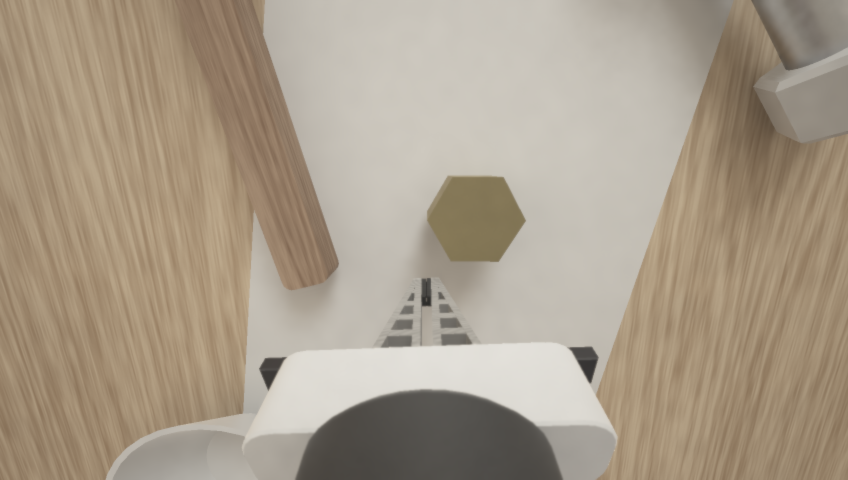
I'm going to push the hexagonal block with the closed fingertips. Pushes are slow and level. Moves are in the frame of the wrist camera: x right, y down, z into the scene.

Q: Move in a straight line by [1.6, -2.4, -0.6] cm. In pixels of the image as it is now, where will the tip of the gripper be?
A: [458, 238]

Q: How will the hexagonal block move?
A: It slides along with almost no turn.

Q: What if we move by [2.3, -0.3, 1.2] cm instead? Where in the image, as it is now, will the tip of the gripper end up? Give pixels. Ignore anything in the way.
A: [466, 274]

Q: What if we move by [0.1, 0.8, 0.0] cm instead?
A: [427, 297]
